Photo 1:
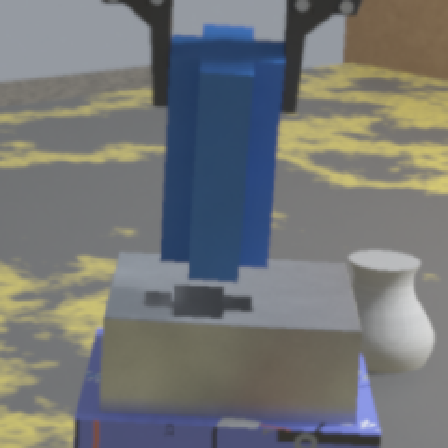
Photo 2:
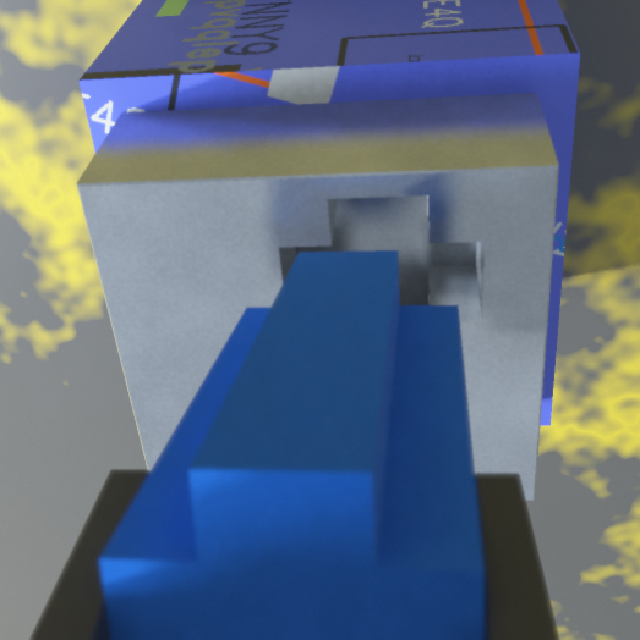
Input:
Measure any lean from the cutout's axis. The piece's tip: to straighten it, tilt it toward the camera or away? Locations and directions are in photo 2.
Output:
Toward, by 17°.
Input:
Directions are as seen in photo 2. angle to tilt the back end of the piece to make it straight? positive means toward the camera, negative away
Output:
-17°
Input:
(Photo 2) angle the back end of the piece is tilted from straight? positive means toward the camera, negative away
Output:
+17°
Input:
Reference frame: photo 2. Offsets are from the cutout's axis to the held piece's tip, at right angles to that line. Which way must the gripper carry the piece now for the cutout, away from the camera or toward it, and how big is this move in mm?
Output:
Toward the camera, 3.2 mm.
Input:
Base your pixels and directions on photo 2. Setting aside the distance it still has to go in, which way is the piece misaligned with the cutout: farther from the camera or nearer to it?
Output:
Farther
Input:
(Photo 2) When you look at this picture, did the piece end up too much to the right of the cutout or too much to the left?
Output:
left
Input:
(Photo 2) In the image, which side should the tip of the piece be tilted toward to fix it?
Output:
Left
